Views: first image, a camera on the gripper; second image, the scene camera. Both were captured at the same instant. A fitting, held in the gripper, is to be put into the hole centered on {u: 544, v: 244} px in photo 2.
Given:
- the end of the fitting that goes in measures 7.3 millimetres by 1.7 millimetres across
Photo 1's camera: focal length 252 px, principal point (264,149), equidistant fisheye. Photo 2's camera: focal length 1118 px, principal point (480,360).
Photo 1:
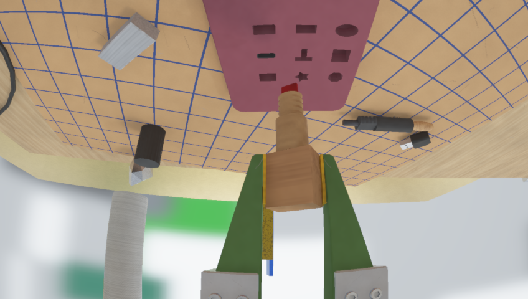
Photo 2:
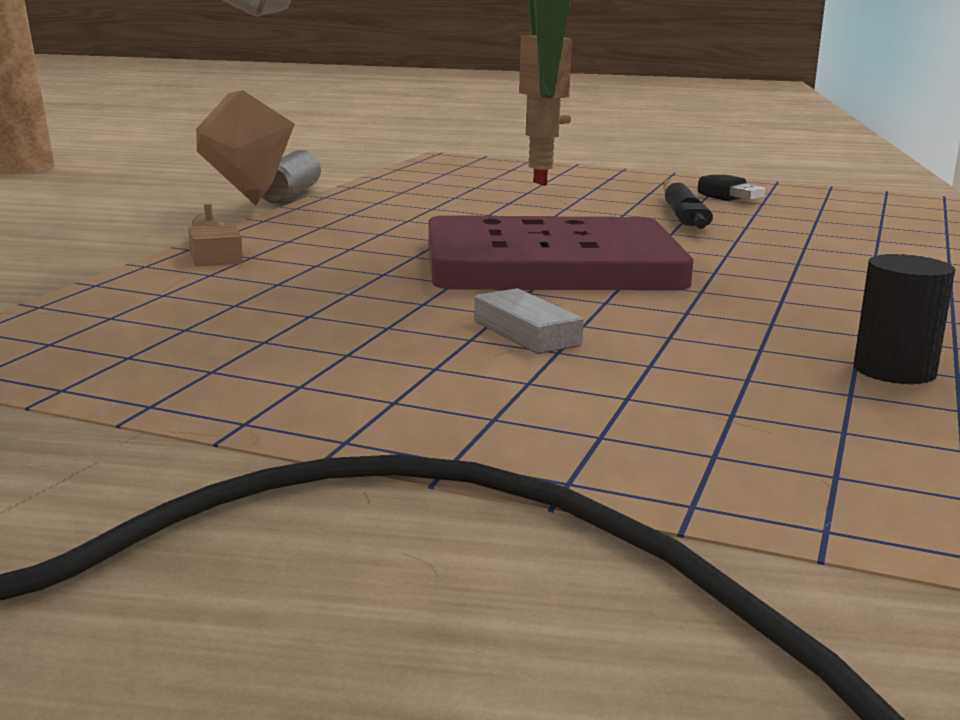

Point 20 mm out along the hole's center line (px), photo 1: (265,88)
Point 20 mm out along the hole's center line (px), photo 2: (547,189)
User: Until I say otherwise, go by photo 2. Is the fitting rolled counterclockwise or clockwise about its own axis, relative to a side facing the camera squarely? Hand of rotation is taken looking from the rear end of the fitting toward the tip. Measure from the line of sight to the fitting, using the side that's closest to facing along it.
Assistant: Counterclockwise
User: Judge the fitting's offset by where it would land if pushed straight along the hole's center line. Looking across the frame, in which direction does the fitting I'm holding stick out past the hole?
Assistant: To the left.
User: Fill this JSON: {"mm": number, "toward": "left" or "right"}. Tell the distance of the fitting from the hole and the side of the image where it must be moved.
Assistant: {"mm": 3, "toward": "right"}
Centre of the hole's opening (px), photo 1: (266,55)
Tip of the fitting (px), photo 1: (289,85)
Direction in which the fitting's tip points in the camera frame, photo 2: [-0.02, 0.94, 0.34]
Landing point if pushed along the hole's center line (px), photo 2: (537,237)
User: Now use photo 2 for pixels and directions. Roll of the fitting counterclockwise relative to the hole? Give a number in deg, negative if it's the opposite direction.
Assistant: 26.6
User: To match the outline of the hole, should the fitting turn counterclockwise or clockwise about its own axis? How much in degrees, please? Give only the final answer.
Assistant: 26.6° clockwise
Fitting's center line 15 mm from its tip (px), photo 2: (541,142)
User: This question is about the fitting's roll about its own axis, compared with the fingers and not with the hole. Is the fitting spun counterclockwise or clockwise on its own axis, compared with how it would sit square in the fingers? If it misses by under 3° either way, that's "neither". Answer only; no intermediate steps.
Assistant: Counterclockwise
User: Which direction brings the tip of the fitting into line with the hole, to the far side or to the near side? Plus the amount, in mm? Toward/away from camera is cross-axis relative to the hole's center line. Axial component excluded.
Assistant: 10 mm to the near side
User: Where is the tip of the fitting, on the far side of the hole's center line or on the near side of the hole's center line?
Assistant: Far side
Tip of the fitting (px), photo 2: (540,184)
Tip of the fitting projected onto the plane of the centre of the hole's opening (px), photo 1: (287,53)
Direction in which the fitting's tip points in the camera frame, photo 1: [0.01, -0.91, 0.41]
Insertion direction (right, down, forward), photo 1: [0.01, -0.91, 0.41]
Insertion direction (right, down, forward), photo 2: [-0.02, 0.94, 0.34]
